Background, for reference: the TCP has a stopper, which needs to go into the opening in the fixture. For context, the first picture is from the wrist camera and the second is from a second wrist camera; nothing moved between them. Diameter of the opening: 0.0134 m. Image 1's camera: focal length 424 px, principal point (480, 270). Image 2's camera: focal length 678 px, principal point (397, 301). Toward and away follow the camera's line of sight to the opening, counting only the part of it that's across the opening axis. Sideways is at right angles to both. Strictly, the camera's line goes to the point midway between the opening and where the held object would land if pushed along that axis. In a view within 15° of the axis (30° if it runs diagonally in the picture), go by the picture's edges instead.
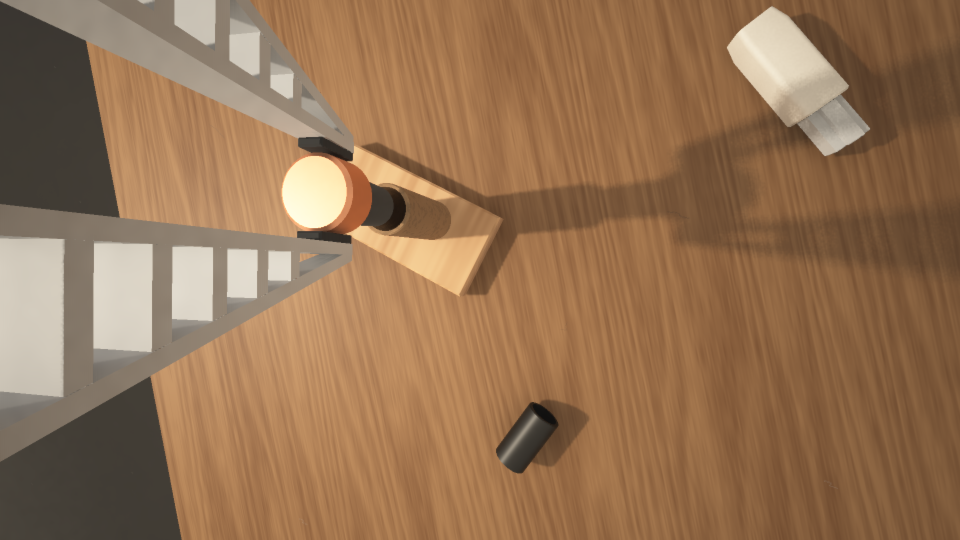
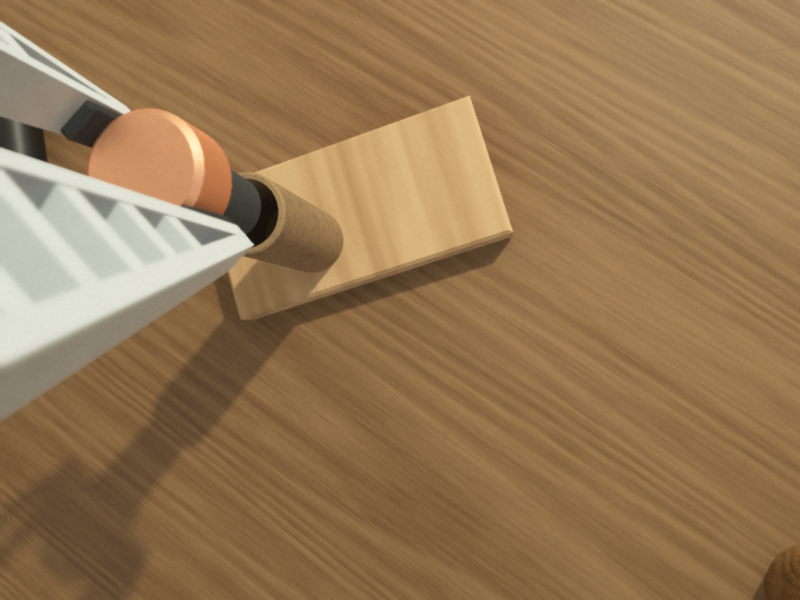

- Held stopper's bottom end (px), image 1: (374, 206)
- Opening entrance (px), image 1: (385, 208)
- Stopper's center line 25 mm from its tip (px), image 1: (325, 194)
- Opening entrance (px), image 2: (244, 213)
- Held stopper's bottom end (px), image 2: (230, 207)
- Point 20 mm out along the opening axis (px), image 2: (195, 193)
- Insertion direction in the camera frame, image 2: [0.17, 0.03, 0.98]
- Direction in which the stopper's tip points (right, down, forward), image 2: [0.18, 0.04, 0.98]
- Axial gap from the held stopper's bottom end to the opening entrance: 7 mm
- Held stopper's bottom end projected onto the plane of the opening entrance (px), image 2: (245, 213)
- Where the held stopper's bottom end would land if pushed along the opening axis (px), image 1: (385, 208)
